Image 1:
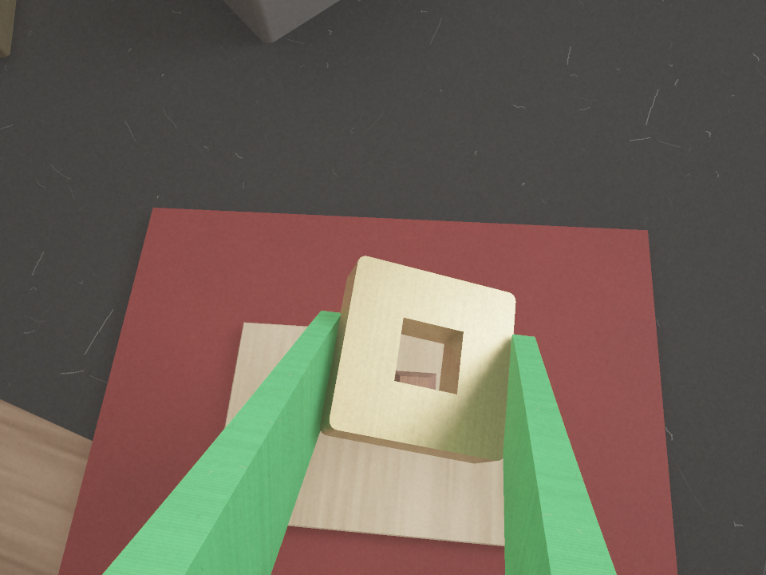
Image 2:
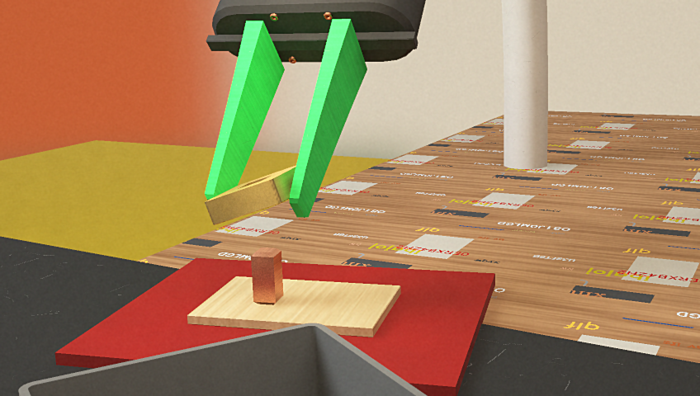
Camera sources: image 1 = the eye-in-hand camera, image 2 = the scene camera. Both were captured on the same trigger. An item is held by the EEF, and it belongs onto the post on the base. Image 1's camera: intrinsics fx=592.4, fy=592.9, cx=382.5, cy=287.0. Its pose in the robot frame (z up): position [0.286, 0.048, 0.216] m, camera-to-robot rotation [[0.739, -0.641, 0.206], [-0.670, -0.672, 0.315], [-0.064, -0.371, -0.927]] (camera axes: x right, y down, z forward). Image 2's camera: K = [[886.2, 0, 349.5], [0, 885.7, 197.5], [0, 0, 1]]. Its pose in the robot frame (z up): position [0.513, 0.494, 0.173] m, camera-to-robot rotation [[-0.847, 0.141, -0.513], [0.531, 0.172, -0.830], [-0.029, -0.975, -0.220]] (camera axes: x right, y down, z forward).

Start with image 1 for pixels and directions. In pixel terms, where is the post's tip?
(413, 391)

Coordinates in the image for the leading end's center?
(412, 366)

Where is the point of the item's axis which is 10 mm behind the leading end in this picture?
(425, 358)

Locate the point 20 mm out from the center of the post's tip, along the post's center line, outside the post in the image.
(412, 375)

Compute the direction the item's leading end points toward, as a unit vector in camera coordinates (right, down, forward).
[-0.27, 0.32, 0.91]

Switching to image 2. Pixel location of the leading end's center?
(262, 205)

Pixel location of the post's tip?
(266, 249)

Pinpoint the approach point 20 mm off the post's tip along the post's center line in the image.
(264, 214)

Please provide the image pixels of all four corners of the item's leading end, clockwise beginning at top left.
(212, 226), (246, 206), (311, 185), (281, 203)

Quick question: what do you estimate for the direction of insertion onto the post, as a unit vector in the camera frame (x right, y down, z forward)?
[0.03, 0.98, 0.22]

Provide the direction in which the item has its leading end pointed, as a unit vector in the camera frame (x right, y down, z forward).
[0.35, 0.93, 0.11]

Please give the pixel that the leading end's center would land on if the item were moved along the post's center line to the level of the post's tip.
(265, 250)

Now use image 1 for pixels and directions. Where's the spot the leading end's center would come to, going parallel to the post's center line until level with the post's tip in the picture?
(414, 387)

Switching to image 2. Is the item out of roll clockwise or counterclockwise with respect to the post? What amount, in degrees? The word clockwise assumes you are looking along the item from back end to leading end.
Clockwise, 4 degrees

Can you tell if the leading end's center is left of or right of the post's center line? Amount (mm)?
Left, 0.5 mm

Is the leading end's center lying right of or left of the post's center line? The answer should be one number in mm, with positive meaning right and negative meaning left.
-0.5

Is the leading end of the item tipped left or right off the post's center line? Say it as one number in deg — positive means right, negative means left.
18

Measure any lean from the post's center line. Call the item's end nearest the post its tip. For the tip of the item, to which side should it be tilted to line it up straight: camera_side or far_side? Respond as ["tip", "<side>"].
["tip", "far_side"]

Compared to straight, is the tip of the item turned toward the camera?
Yes

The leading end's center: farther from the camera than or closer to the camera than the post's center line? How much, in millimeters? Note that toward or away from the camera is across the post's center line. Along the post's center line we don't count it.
Closer, 1.1 mm

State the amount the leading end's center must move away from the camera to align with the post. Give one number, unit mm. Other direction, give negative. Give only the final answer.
1.1
